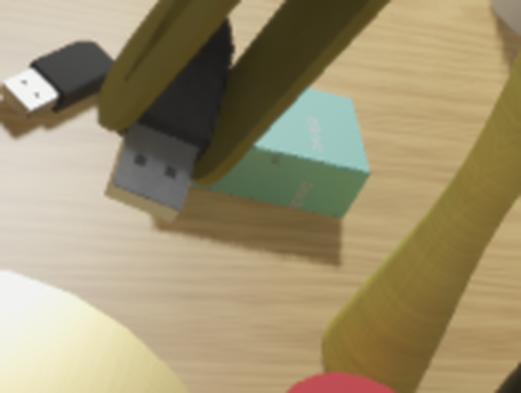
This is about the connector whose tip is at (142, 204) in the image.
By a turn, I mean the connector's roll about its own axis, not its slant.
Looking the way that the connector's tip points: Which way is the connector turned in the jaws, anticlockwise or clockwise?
clockwise
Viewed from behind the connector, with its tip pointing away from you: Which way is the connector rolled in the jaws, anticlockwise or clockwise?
clockwise
